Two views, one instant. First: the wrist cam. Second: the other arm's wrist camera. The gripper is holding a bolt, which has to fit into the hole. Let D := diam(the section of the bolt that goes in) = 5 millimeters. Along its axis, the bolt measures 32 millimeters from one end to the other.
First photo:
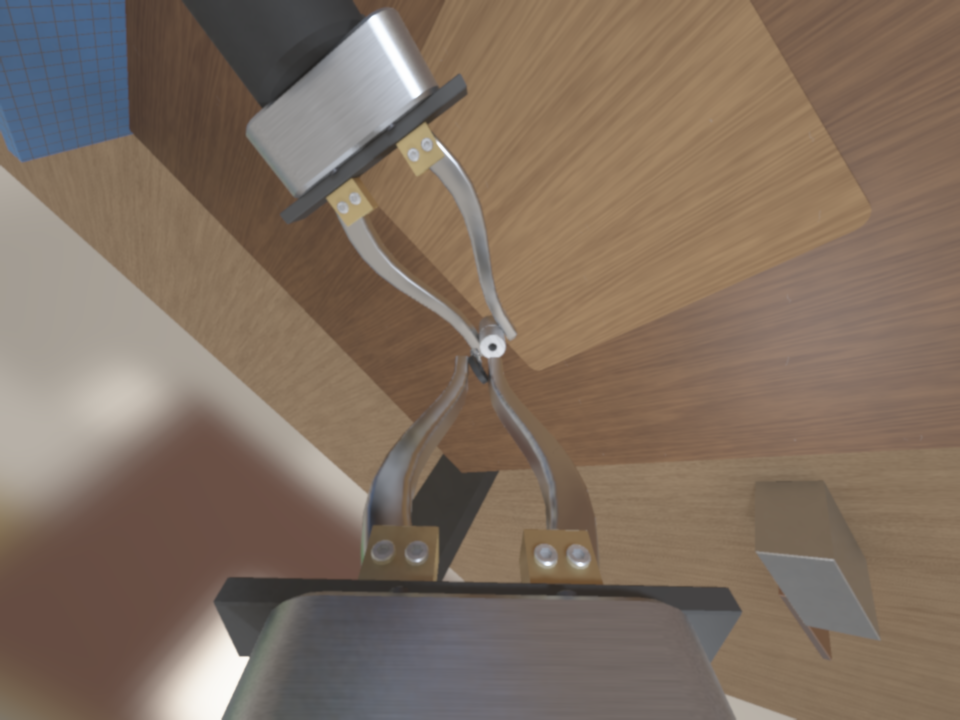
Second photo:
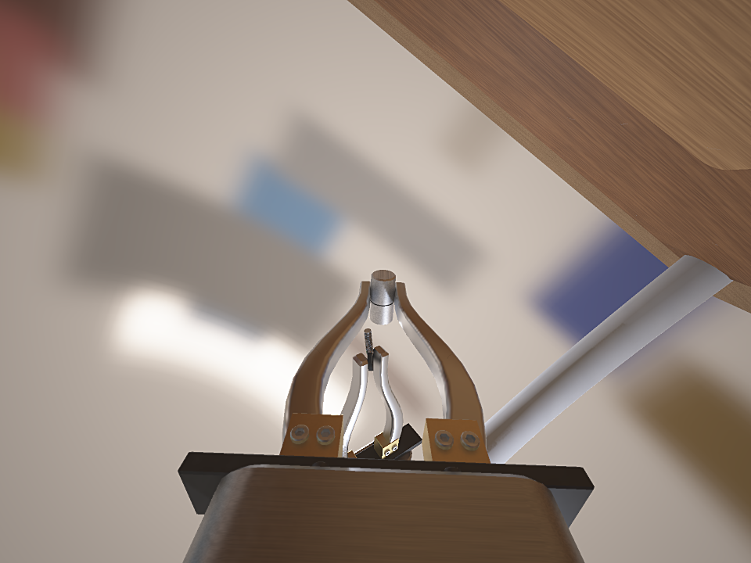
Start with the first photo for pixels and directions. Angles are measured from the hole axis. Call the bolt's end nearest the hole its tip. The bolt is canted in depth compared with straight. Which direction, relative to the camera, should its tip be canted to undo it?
Toward the camera

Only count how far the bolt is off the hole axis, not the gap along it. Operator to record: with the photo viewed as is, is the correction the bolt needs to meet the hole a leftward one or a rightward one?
Rightward

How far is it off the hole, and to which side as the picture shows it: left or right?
10.3 mm to the left

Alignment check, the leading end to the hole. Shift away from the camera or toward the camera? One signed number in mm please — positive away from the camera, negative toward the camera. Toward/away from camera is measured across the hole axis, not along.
0.5

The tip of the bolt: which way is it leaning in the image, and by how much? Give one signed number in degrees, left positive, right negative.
4.9°
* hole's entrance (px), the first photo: (492, 347)
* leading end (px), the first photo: (474, 351)
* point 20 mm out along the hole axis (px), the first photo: (494, 363)
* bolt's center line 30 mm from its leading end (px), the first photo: (479, 374)
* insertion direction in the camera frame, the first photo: [-0.01, -0.46, 0.89]
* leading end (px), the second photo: (367, 330)
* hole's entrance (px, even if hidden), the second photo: (381, 318)
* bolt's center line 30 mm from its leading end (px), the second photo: (371, 366)
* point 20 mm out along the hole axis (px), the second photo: (380, 342)
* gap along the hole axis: 5.9 mm
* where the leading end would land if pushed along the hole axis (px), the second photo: (367, 322)
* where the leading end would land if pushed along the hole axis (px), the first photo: (474, 347)
